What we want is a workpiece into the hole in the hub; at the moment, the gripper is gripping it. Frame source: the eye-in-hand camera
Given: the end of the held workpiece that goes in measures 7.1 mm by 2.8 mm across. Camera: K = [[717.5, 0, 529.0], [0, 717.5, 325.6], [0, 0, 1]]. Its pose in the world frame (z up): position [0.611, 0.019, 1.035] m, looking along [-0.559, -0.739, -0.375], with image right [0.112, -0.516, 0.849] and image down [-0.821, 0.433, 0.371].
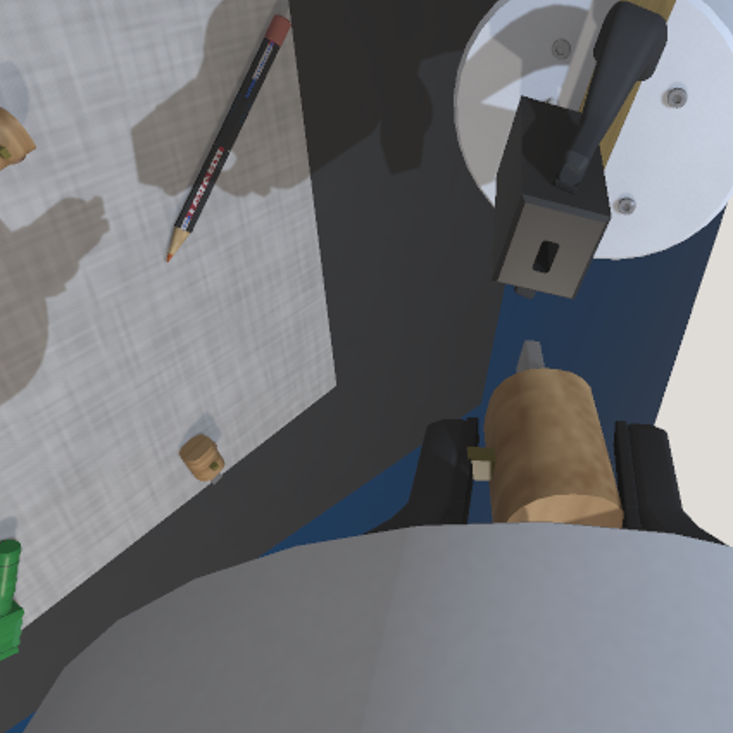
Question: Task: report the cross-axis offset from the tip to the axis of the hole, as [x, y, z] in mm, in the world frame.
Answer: [0.2, -2.1, 3.3]

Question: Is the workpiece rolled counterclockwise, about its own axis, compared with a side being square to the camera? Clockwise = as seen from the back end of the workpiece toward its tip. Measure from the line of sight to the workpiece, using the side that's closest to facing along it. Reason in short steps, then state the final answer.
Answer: Across its tip, its midline runs from (520, 354) to (535, 356)
Square to the camera, that would run from (519, 356) to (535, 354)
So it's rolled about 21° clockwise
Final answer: No

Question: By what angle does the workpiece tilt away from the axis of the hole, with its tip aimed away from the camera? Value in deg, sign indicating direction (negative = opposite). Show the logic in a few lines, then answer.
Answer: Tip at (527, 355)
30 mm back along its center line: (552, 492)
If it were straight, that would be at (529, 501)
The difference has a component of 6.7 px toward the camera
At about 3.98 px/mm, that's 6.7 / 3.98 = 1.7 mm
Its back end leans asin(1.7 / 30) = 3° that way, so its tip points away from the camera
Final answer: 3

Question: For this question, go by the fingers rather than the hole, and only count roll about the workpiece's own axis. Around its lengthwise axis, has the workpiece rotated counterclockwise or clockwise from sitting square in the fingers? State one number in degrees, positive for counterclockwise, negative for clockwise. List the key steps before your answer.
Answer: Across its tip, its midline runs from (520, 354) to (535, 356)
Square in the fingers, that would run from (519, 356) to (535, 354)
So it's rolled about 13° clockwise
Final answer: -13

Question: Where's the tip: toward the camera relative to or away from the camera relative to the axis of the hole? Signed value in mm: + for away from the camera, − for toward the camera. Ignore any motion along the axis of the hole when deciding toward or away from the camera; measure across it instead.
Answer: -0.3

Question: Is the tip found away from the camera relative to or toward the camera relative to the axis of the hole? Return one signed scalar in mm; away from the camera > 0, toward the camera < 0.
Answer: -0.3

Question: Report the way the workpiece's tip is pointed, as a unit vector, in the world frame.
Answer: [0.07, -0.78, -0.62]
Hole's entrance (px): (545, 257)
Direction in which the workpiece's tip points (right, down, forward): [-0.12, -0.63, 0.77]
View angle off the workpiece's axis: 42 deg
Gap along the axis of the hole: 28.8 mm
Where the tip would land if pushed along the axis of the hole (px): (526, 256)
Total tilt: 7 deg
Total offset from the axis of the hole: 3.9 mm
